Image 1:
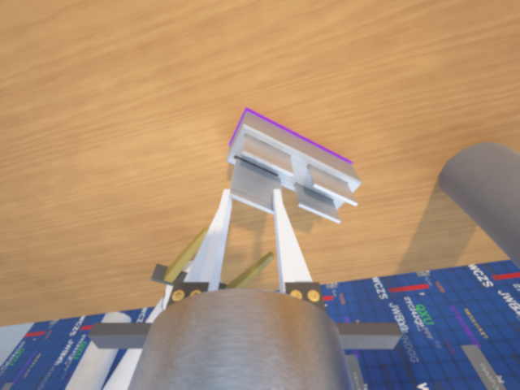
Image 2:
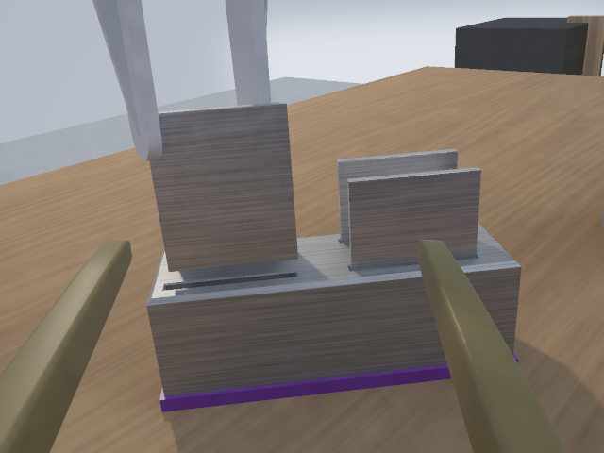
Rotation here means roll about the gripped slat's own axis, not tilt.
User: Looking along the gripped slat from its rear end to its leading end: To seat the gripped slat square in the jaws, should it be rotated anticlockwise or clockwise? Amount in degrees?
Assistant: 27 degrees anticlockwise

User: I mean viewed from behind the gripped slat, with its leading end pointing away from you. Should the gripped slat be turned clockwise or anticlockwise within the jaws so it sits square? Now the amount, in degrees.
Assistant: 27 degrees anticlockwise
